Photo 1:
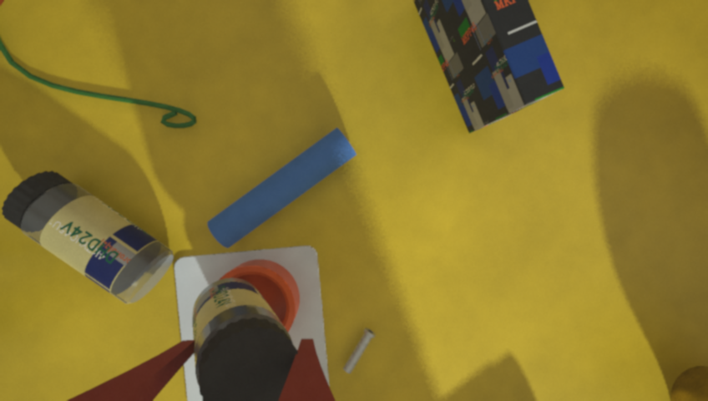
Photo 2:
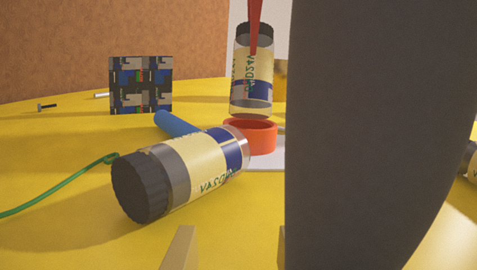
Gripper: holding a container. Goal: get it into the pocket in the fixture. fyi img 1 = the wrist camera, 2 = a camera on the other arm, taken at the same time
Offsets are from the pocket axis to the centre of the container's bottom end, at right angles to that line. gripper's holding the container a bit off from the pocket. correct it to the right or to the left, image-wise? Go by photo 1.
to the right

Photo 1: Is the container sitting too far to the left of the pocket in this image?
Yes

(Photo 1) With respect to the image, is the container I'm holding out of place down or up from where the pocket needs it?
up

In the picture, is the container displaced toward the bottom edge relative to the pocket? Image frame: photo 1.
No

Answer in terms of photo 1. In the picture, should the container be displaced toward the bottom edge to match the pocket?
Yes

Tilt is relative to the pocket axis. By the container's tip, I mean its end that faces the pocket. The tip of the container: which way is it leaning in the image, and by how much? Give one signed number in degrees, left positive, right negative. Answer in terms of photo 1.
22°

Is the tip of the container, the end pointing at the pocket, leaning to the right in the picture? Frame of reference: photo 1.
No
